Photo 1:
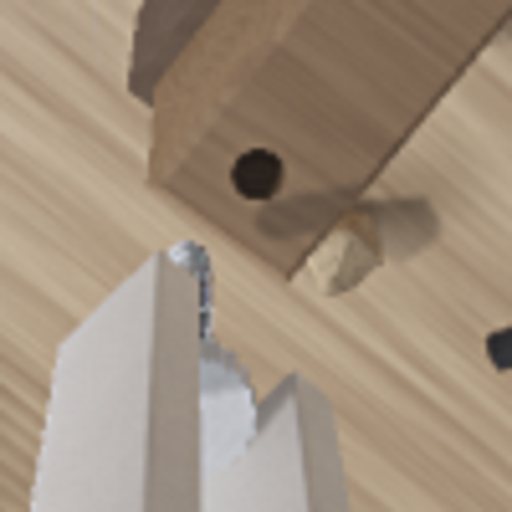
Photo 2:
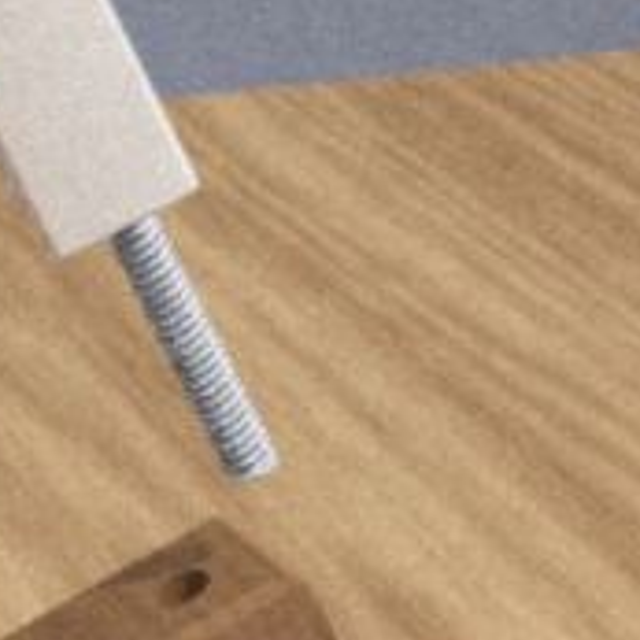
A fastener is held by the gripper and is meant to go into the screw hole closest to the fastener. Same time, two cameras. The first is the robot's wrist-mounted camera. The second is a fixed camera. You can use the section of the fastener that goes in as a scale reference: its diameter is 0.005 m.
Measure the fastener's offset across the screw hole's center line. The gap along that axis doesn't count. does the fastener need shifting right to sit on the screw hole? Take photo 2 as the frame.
no
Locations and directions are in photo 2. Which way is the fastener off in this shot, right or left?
It's off to the right.
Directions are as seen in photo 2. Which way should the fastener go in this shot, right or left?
It should go left.
